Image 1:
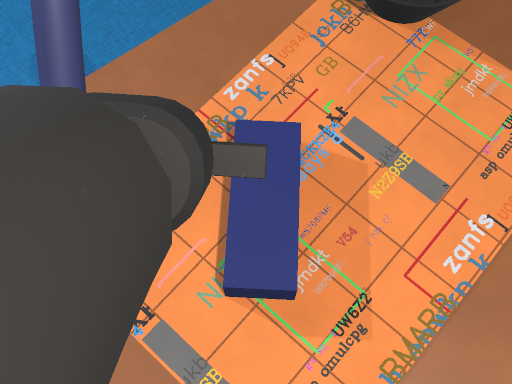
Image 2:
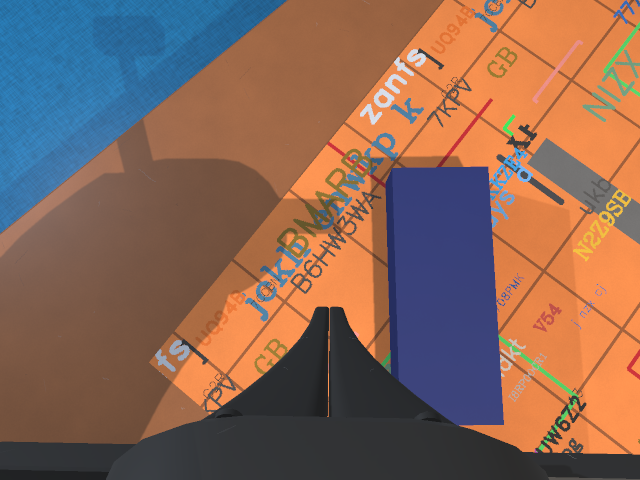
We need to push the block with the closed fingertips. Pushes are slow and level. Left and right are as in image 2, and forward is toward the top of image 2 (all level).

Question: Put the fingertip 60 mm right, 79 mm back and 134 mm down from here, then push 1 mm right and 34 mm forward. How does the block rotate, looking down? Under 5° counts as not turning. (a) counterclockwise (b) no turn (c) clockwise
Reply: b
